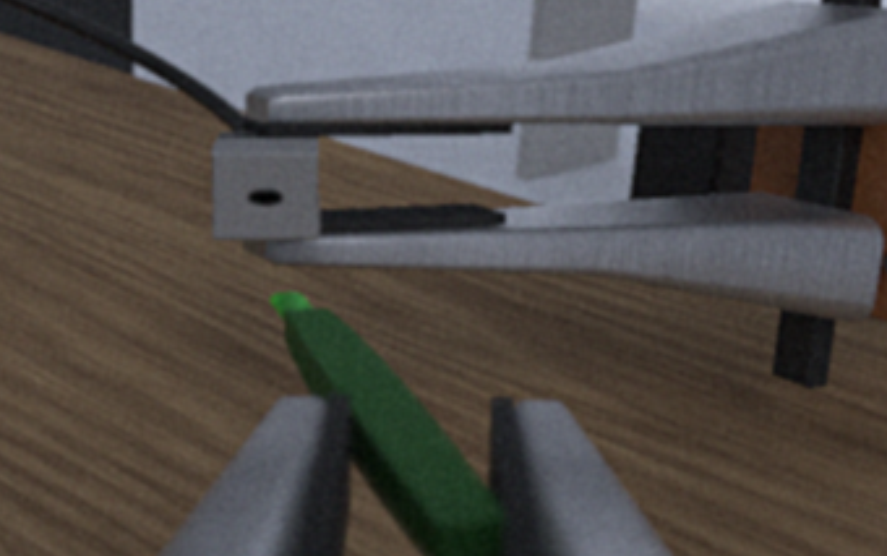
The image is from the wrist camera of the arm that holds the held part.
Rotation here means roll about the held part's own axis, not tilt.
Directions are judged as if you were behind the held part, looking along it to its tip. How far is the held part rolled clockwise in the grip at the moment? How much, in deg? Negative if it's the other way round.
0
